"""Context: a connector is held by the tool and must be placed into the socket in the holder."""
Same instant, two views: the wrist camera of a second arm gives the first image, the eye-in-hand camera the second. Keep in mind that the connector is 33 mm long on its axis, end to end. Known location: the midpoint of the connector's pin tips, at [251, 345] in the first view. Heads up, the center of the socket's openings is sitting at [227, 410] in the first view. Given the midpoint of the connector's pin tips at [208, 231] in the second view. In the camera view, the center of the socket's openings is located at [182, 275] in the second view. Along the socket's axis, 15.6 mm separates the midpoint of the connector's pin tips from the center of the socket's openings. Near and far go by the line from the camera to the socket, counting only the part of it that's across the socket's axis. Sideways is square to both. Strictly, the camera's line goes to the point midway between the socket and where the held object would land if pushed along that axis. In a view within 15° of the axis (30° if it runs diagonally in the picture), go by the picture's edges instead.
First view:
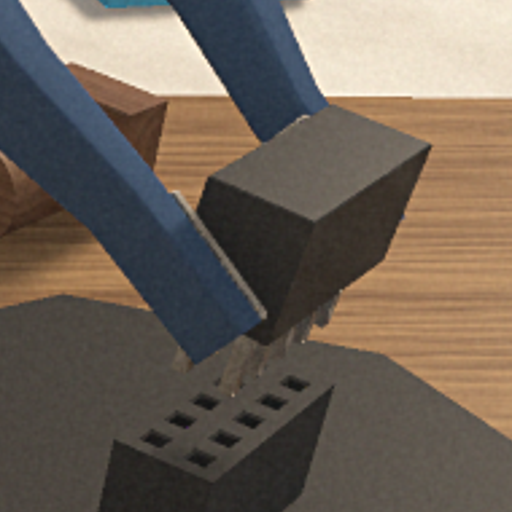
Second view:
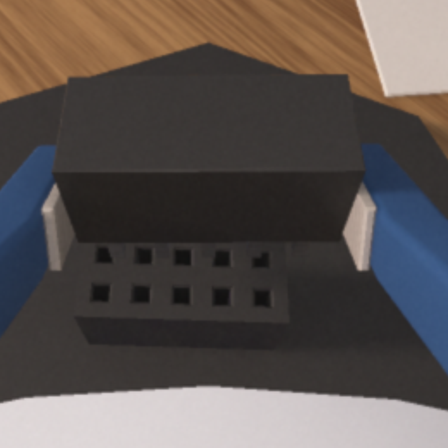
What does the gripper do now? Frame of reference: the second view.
Swing the connector's top 2.4 degrees right and 5.0 degrees closer to the camera, pivoting on its lower end. Move the connector 4.4 mm left and 3.1 mm closer to the camera. Then slide it straight in.
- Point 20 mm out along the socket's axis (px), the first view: [254, 304]
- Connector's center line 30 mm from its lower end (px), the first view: [318, 174]
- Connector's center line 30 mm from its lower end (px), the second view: [207, 130]
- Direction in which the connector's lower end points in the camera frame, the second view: [0.03, 0.58, 0.82]
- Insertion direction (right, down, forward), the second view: [-0.01, 0.50, 0.87]
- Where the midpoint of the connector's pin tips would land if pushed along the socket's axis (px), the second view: [205, 261]
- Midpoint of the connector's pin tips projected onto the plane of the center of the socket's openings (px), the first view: [230, 427]
